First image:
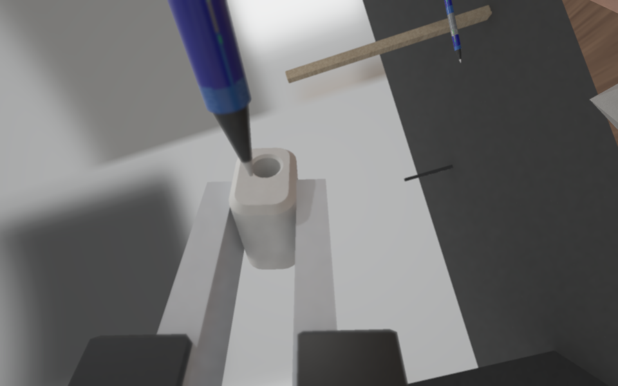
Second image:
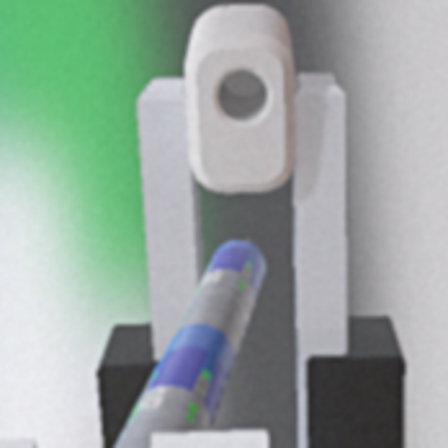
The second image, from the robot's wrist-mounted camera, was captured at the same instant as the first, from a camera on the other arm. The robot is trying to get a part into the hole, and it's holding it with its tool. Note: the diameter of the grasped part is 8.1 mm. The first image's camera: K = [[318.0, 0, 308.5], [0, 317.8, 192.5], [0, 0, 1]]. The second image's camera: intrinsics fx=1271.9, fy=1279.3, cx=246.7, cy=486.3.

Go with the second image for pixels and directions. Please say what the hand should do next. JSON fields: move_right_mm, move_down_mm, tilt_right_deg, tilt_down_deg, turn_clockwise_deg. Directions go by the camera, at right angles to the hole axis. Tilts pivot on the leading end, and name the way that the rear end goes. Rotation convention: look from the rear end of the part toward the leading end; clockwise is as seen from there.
{"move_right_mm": -1.1, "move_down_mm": -19.9, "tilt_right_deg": 5, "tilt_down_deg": 6, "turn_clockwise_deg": 0}
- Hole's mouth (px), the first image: (266, 165)
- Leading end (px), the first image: (251, 175)
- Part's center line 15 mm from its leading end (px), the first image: (232, 112)
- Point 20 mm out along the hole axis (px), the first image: (255, 107)
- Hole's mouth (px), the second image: (242, 97)
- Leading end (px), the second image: (249, 242)
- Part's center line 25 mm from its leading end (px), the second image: (233, 279)
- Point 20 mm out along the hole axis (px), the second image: (241, 125)
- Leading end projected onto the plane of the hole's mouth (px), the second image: (249, 212)
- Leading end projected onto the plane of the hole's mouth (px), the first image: (261, 220)
